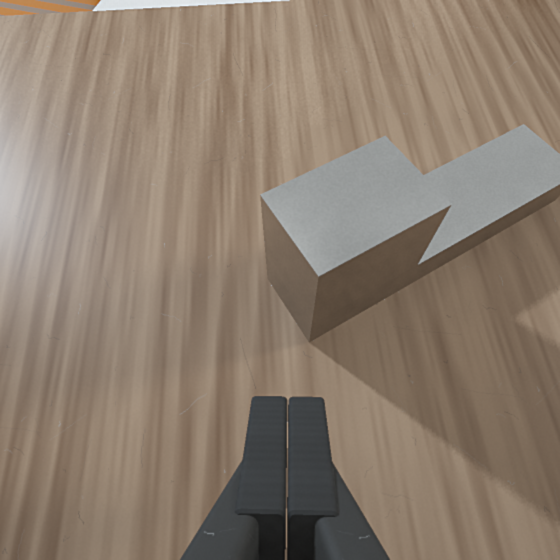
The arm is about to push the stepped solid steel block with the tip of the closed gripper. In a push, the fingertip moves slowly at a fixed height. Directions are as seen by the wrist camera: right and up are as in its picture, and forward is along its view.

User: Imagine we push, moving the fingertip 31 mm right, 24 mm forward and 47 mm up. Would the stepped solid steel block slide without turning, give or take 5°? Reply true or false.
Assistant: false

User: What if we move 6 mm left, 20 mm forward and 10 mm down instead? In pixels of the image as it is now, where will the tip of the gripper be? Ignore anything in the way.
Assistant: [265, 438]

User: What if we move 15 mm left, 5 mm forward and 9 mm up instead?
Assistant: [230, 390]

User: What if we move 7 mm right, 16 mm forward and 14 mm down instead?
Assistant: [310, 457]

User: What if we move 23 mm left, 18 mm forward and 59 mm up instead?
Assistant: [208, 211]

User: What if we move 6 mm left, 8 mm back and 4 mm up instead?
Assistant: [262, 424]

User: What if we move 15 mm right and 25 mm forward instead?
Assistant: [332, 402]

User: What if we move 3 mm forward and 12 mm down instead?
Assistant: [287, 469]
